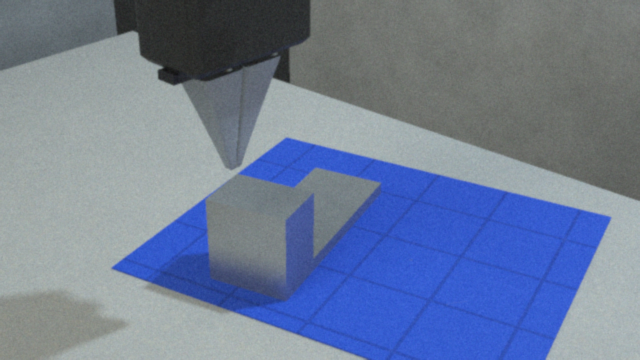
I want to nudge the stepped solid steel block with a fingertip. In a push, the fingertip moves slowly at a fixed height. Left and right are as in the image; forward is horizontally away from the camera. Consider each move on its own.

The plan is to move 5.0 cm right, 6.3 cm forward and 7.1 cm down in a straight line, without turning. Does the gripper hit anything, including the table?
Yes

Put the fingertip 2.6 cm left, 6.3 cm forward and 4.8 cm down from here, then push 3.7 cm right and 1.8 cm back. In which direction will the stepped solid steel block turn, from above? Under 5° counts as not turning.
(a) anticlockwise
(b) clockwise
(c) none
a

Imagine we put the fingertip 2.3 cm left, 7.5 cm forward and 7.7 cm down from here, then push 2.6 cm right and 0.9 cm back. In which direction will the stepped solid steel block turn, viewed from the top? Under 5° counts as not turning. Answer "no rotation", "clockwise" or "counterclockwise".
no rotation

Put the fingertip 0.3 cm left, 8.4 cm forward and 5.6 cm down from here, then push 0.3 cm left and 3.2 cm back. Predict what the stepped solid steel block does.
It slides, and turns counterclockwise by about 10° (seen from above).

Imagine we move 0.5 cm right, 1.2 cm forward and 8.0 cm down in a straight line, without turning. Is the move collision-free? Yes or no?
No

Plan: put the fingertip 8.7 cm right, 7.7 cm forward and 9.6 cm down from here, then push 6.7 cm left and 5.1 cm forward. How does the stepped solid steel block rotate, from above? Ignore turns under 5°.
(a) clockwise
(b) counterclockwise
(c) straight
b
